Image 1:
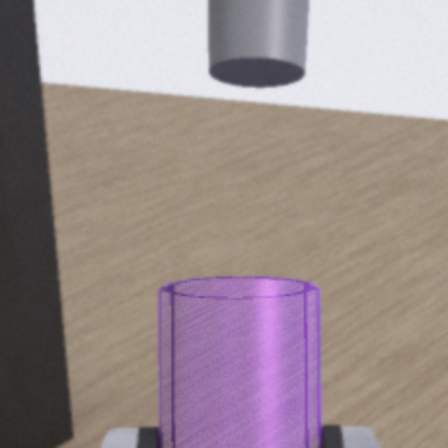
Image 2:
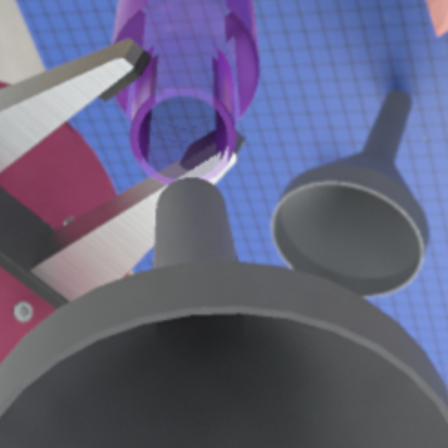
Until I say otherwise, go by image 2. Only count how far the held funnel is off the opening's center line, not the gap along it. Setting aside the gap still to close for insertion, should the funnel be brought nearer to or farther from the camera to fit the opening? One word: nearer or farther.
nearer
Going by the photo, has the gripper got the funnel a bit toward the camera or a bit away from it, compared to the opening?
A bit away from the camera, 1.8 mm.
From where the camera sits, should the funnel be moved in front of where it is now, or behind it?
in front
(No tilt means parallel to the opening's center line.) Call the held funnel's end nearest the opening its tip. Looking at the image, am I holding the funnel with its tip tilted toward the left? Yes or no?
Yes
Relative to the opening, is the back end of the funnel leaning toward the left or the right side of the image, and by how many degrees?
Toward the right side, 2 degrees
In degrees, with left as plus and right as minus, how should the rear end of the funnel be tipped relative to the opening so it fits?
+2°
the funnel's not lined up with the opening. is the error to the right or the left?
to the right
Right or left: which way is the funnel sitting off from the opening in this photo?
right
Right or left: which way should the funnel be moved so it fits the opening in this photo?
left
